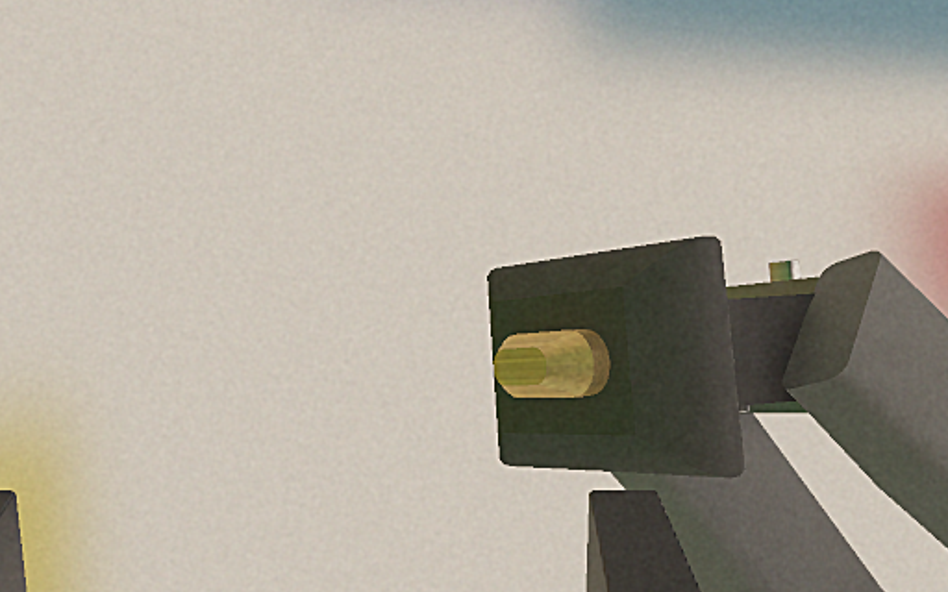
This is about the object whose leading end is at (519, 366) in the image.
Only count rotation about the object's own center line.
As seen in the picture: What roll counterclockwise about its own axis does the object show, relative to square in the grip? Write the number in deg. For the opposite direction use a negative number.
-11
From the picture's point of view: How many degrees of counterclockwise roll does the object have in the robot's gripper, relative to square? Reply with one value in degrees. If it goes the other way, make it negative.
-11
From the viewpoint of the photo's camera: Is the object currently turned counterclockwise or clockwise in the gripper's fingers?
Clockwise
